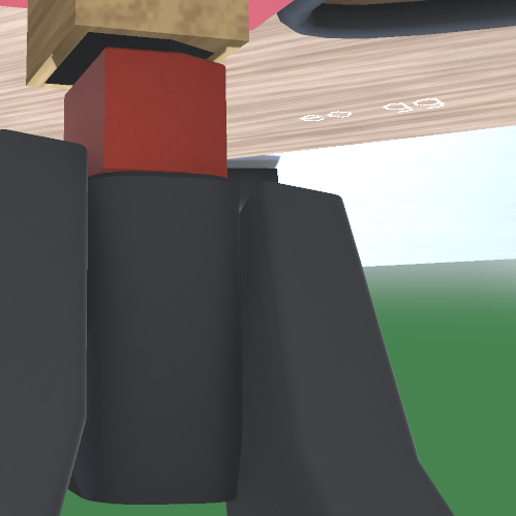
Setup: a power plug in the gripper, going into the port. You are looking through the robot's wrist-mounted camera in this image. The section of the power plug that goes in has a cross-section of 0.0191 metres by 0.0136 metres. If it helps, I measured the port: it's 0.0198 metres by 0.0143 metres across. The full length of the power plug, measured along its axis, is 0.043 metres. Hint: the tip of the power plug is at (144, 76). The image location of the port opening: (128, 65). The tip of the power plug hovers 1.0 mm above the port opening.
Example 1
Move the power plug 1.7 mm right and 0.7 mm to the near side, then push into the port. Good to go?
No. That move goes the wrong way. Move the power plug 1.7 mm left and 0.7 mm to the near side. Then guide it straight in.
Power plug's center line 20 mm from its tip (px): (144, 261)
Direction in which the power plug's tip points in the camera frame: [0.01, -0.98, 0.19]
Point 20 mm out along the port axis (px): (128, 250)
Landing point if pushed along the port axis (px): (144, 67)
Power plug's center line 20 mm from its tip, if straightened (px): (144, 261)
